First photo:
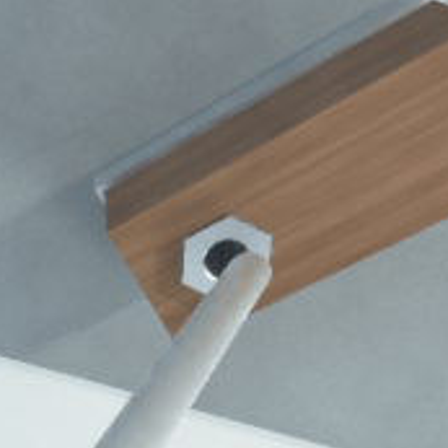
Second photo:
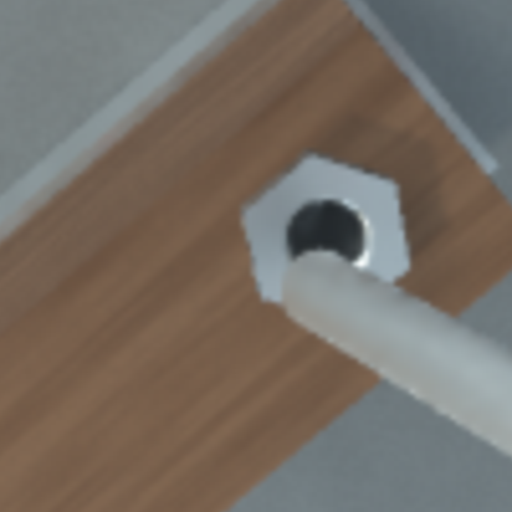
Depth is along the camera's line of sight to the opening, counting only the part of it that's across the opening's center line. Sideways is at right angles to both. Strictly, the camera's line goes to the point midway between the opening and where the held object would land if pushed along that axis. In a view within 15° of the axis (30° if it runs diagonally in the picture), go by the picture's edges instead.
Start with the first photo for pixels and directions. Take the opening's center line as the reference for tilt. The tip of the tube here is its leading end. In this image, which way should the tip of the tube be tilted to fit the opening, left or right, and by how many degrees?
Left, 16 degrees
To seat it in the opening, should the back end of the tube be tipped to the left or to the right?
right
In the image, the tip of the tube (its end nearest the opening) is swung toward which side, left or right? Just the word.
right
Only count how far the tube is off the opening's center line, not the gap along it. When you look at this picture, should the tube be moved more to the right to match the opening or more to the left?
left
